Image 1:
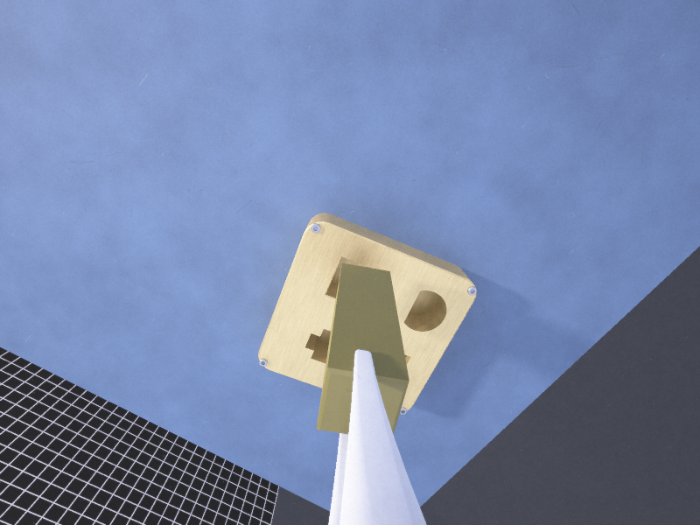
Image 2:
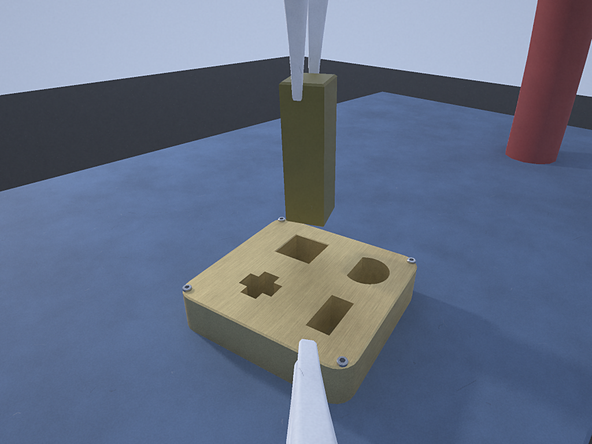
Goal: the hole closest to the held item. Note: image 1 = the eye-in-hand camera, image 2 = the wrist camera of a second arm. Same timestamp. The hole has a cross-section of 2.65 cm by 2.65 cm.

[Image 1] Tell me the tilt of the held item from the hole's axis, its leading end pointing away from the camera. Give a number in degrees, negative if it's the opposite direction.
-3
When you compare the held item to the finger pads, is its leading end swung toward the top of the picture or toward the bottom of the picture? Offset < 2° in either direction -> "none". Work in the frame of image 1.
up
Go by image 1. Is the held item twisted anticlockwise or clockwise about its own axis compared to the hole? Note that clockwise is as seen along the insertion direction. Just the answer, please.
anticlockwise
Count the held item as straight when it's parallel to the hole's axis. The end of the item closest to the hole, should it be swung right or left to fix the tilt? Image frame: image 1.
It should be swung left.
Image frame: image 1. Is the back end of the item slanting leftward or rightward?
It slants leftward.
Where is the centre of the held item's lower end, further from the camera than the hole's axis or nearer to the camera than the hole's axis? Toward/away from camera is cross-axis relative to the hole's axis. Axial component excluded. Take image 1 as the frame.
nearer
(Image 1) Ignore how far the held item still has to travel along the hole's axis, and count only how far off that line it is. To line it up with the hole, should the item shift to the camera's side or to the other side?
the other side
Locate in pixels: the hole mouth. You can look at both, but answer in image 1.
(353, 284)
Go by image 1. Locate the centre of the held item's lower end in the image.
(361, 287)
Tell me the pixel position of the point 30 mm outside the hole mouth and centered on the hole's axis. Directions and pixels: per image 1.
(353, 305)
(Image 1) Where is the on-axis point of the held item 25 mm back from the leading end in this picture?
(361, 310)
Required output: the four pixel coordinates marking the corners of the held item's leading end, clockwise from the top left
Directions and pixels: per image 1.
(344, 264), (387, 271), (378, 309), (337, 302)
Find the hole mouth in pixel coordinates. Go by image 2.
(302, 247)
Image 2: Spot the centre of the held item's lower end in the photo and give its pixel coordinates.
(310, 215)
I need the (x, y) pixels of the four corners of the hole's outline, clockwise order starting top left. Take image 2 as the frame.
(275, 251), (296, 234), (328, 244), (308, 263)
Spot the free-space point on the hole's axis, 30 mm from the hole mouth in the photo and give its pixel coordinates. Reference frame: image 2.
(302, 209)
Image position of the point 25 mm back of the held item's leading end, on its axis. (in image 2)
(310, 181)
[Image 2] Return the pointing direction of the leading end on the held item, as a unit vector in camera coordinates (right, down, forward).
[0.03, 0.85, 0.52]
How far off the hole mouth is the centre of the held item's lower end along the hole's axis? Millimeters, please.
22.3 mm
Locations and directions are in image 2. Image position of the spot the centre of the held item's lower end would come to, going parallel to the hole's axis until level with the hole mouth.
(310, 243)
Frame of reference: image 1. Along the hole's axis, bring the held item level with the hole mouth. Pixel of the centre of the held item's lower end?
(360, 273)
